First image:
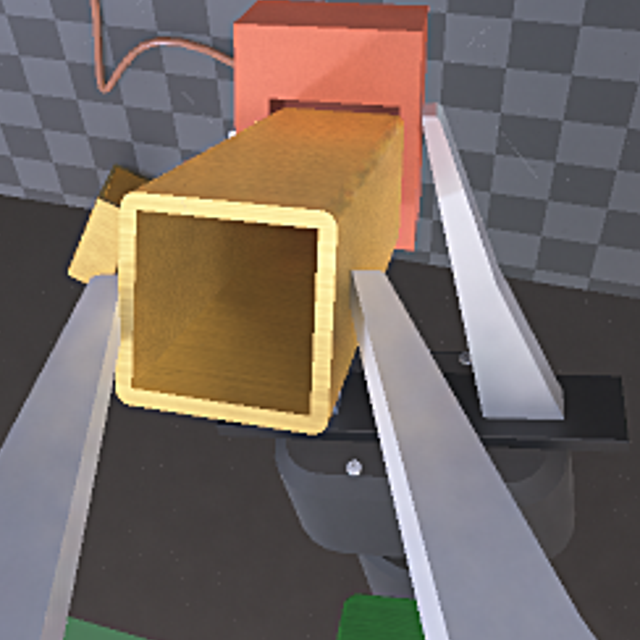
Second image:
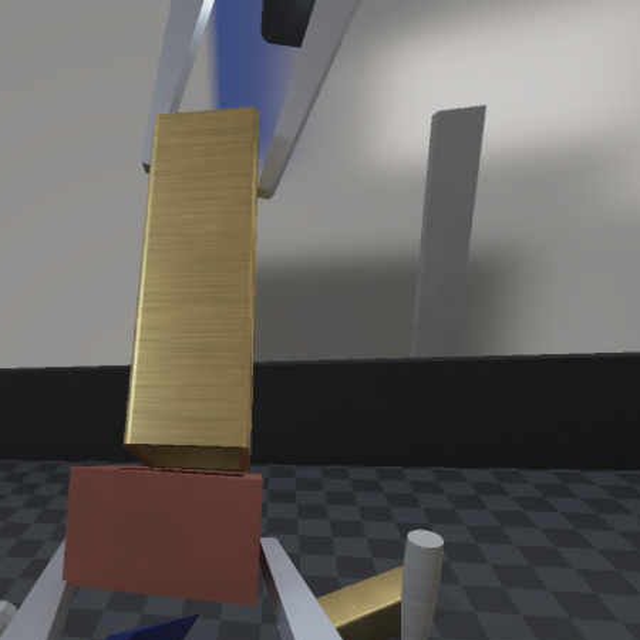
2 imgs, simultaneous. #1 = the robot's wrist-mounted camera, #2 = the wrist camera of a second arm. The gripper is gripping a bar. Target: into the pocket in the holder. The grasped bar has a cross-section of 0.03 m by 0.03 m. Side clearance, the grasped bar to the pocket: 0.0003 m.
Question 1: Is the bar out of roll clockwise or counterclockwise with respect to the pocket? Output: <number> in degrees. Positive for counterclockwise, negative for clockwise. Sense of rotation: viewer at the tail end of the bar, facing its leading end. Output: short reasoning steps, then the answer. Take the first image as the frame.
Across its leading end, its midline runs from (274, 169) to (401, 180)
Matched to the pocket, that would run from (274, 169) to (401, 180)
So it's rolled about 0°
So: 0

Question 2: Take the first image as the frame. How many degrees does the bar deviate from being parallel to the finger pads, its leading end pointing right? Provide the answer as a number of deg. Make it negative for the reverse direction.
15

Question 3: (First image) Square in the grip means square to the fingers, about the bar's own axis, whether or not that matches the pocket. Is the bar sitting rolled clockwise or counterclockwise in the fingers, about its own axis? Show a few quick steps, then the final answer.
Across its leading end, its midline runs from (274, 169) to (401, 180)
Square in the fingers, that would run from (274, 172) to (401, 176)
So it's rolled about 3° clockwise
So: clockwise

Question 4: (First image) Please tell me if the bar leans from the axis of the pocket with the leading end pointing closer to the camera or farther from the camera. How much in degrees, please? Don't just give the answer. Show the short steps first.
If it were straight, the bar would be seen about 24° from end-on
It's seen about 14° from end-on
Its tail end leans 24 - 14 = 10° closer to the camera, so its leading end points farther from the camera
So: farther, 10°

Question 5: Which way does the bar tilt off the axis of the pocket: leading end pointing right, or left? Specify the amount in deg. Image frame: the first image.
right, 5°

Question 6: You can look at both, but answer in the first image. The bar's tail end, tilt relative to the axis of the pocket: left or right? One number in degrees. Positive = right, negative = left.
-5
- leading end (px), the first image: (337, 174)
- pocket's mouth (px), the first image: (332, 163)
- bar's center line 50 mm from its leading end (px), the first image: (293, 226)
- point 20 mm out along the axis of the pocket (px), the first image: (319, 197)
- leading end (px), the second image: (191, 458)
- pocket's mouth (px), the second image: (185, 471)
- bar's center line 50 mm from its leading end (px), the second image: (201, 287)
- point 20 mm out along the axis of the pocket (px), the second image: (189, 396)
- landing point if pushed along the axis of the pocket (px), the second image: (190, 472)
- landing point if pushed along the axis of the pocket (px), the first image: (339, 169)
